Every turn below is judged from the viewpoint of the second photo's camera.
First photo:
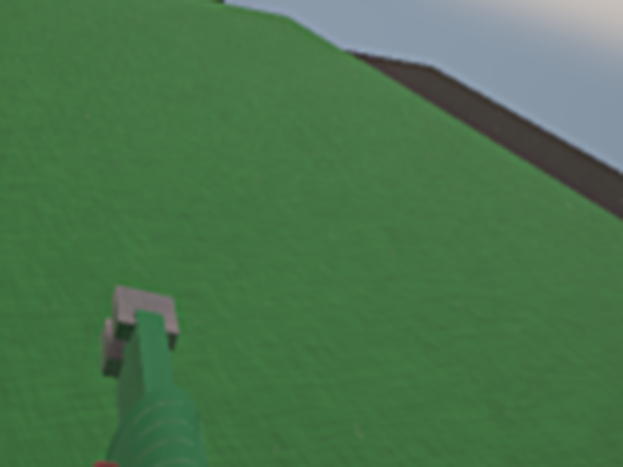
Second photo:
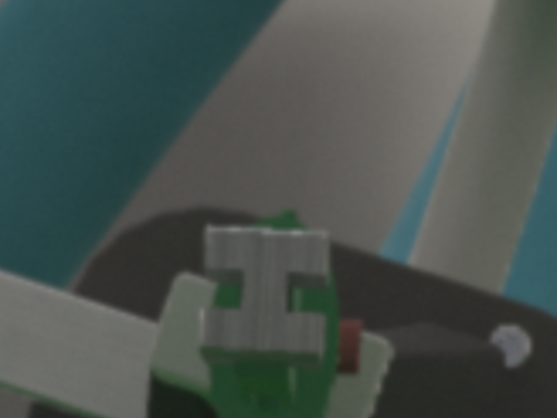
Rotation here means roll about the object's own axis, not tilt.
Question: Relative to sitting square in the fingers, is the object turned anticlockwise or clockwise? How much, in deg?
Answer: anticlockwise, 16°

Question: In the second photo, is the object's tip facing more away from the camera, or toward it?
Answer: toward
